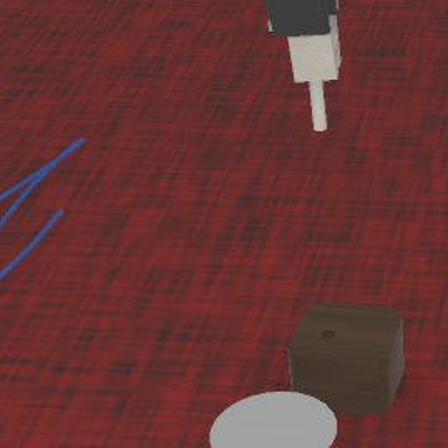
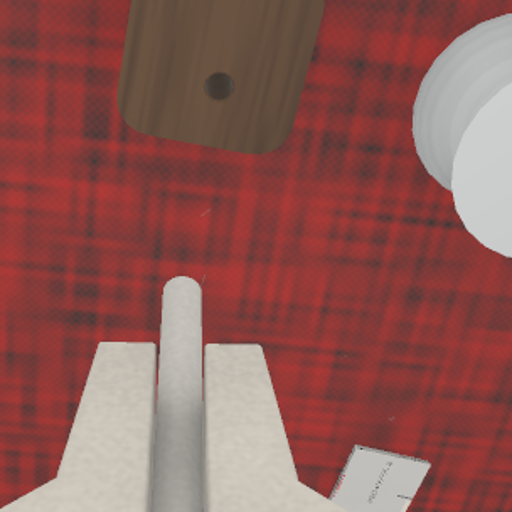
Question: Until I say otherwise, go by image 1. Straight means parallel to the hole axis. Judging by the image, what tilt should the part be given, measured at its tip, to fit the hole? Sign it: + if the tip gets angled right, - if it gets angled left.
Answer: -2°

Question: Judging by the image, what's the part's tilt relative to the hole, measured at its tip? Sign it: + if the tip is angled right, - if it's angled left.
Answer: 2°

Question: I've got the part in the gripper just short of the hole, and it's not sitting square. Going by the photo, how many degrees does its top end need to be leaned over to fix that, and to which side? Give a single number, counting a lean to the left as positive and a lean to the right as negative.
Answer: -2°

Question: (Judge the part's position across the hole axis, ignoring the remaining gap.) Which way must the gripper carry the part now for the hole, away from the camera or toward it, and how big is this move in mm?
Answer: Toward the camera, 6.9 mm.

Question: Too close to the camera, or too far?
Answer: Too far.

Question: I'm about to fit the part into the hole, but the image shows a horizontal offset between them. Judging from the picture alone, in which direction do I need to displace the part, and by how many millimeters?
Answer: Left, 2.0 mm.
